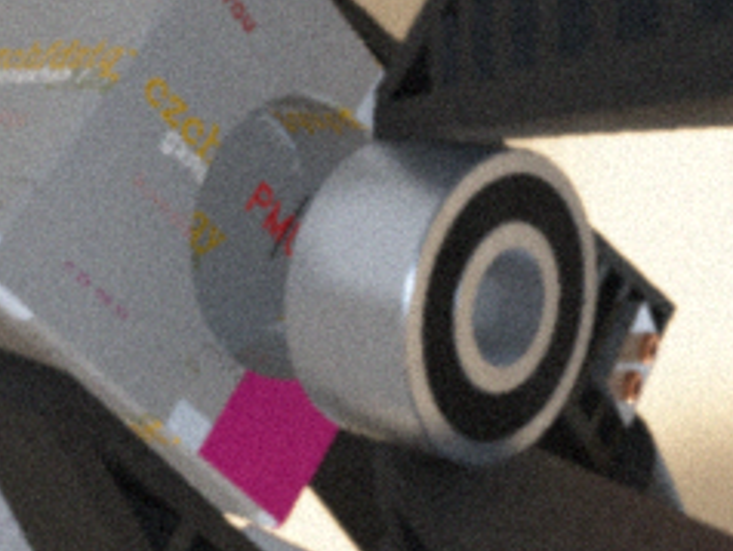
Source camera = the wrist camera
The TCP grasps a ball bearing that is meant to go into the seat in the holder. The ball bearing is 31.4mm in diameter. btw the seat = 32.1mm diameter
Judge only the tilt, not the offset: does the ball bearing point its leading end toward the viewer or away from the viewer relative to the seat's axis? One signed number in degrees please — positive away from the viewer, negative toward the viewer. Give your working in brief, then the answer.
If it were straight, the ball bearing would be seen about 48° from end-on
It's seen about 50° from end-on
Its rear end leans 50 - 48 = 2° away from the viewer, so its leading end points toward the viewer
Answer: -2
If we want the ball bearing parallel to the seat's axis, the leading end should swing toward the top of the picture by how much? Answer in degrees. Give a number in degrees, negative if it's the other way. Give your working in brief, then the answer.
Leading end at (393, 284)
10 mm back along its center line: (467, 299)
If it were straight, that would be at (466, 294)
The difference has a component of 4.8 px toward the bottom of the picture
At about 10.02 px/mm, that's 4.8 / 10.02 = 0.5 mm
Its rear end leans asin(0.5 / 10) = 3° that way, so its leading end points toward the top of the picture
Answer: -3
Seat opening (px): (302, 236)
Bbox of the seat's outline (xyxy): [190, 94, 398, 379]
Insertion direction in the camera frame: [-0.75, -0.04, 0.66]
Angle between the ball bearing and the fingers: 34 degrees
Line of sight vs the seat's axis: 44 degrees
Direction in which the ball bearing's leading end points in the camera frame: [-0.76, -0.09, 0.65]
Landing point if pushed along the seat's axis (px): (299, 271)
